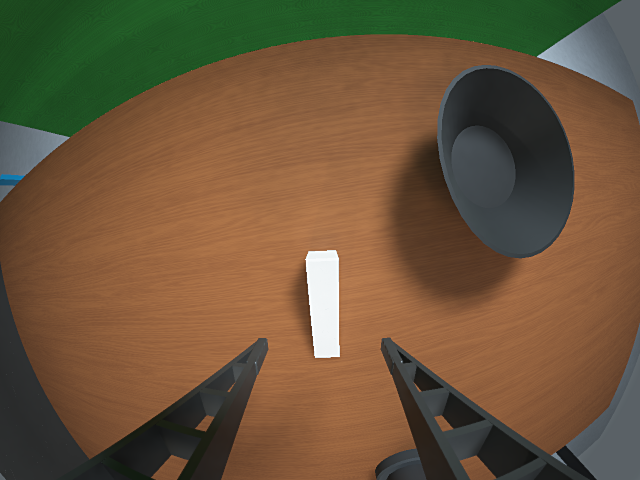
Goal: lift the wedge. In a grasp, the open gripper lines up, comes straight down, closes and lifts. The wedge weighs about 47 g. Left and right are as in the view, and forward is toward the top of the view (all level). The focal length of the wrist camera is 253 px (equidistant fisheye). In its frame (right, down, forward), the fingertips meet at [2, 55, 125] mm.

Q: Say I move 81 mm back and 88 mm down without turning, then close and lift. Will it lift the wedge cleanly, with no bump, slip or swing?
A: No.

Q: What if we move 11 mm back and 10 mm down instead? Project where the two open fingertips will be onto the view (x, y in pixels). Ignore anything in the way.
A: [273, 352] and [375, 352]

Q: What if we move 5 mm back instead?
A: [268, 352] and [380, 352]

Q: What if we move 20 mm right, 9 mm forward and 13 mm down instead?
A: [306, 321] and [409, 318]

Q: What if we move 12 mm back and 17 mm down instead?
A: [275, 347] and [373, 347]
